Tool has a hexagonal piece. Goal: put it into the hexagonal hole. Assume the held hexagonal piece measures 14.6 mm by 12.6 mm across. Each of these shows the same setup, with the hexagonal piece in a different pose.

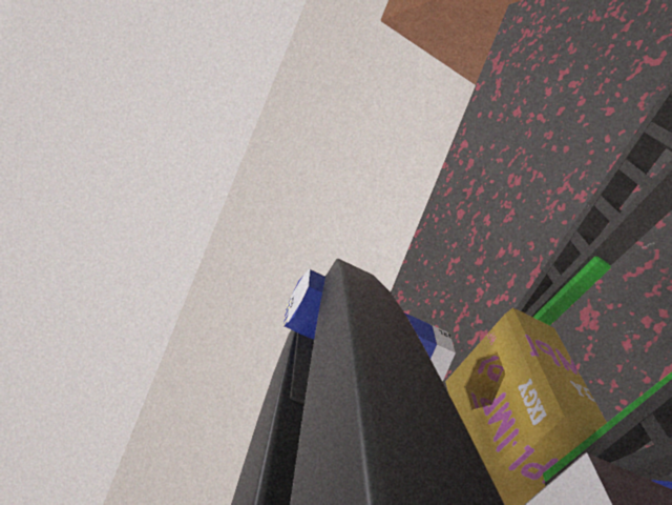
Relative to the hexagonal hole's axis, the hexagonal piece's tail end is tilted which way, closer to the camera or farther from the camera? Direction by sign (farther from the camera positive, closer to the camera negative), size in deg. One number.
0
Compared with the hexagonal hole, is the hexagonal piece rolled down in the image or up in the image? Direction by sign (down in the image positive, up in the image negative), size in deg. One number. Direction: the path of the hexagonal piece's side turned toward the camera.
0

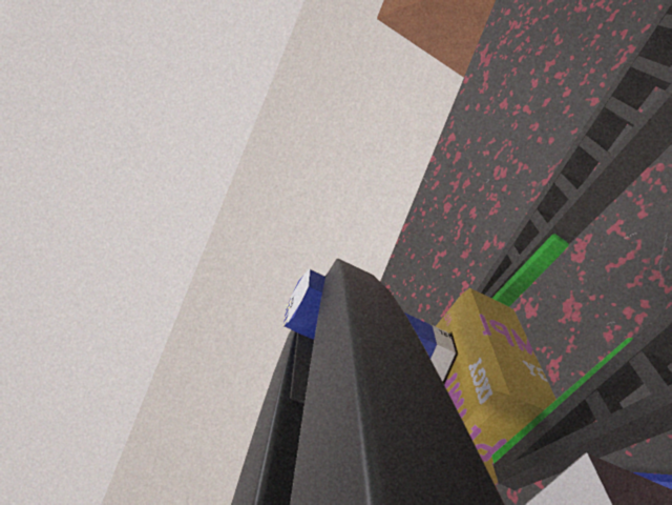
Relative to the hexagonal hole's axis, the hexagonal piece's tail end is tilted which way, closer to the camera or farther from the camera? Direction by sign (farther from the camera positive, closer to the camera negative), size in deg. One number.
0
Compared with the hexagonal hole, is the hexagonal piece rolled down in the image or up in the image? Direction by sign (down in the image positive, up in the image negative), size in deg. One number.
0

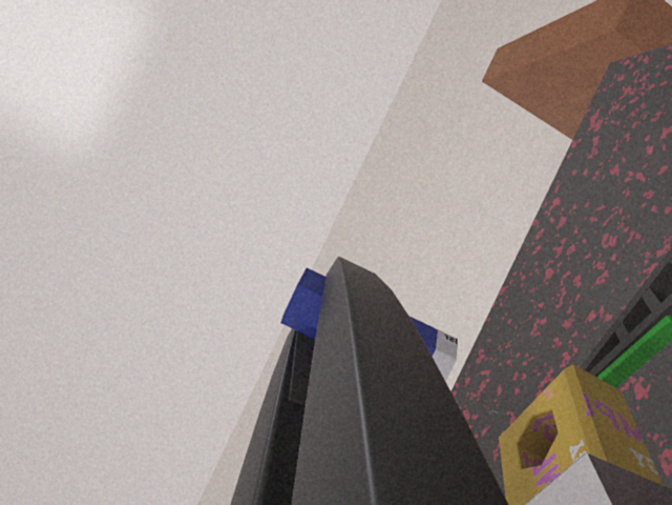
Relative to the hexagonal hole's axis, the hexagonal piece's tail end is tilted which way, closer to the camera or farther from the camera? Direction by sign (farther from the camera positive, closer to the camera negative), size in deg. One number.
2
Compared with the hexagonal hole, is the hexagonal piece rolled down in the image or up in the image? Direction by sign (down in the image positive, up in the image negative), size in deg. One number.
6

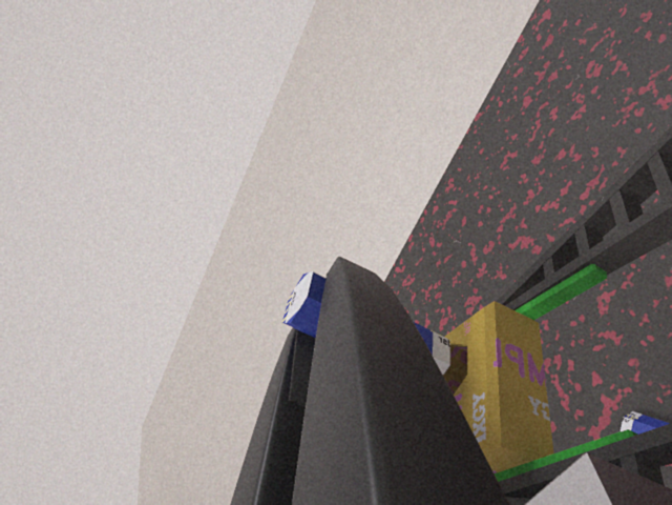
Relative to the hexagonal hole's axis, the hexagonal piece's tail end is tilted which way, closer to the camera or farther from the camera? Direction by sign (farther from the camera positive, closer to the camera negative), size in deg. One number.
-3
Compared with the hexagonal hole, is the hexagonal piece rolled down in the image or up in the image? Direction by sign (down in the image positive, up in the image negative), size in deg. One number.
-1

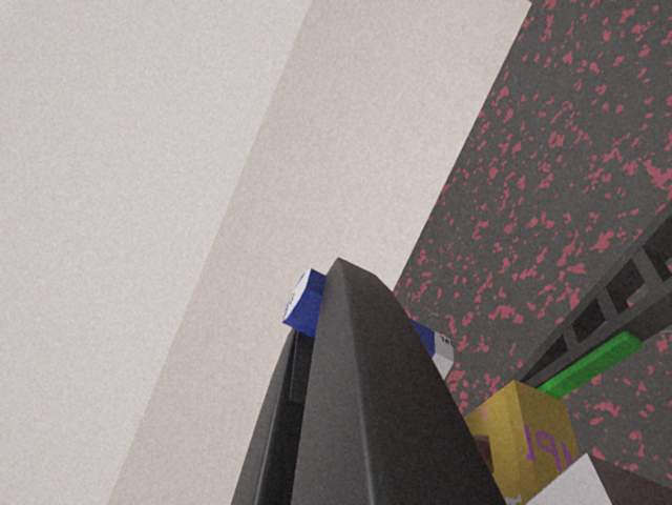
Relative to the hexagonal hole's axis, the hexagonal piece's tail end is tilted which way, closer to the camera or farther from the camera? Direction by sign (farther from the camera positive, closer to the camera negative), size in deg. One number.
3
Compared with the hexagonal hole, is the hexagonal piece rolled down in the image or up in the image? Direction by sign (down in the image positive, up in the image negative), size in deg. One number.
-2

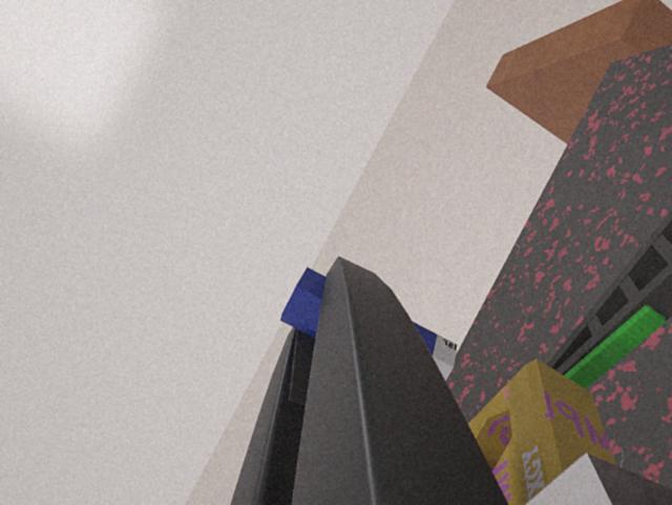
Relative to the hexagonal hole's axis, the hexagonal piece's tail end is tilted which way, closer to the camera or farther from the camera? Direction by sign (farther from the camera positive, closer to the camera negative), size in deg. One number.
3
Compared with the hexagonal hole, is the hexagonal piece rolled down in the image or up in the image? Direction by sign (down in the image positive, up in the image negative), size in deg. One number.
13

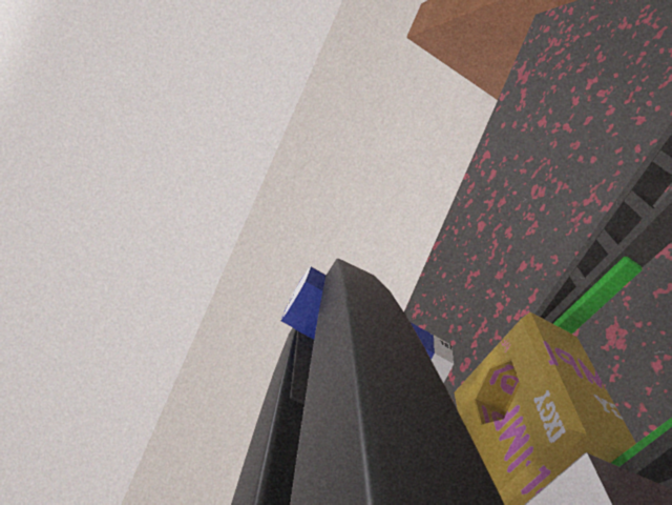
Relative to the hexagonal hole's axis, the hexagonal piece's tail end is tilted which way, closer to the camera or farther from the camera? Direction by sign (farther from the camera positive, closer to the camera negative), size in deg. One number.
4
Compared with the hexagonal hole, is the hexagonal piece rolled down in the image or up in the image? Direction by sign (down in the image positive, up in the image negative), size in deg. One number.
0

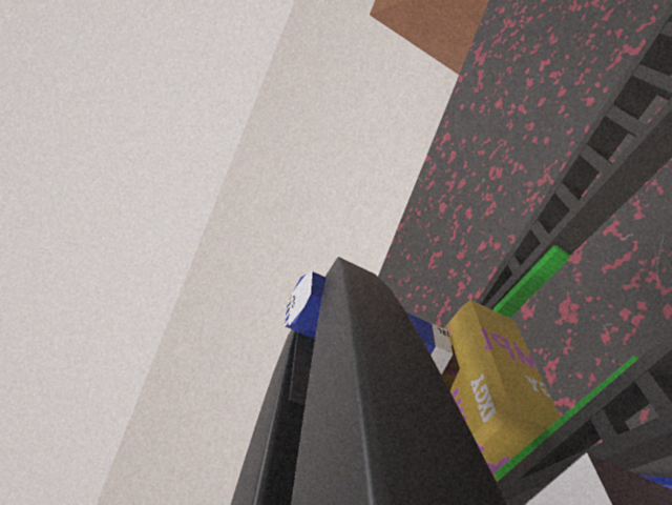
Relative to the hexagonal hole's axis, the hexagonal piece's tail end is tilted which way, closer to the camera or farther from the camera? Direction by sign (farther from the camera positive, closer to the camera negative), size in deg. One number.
-4
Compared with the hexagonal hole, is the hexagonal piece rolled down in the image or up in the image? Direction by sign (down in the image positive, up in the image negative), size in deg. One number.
10
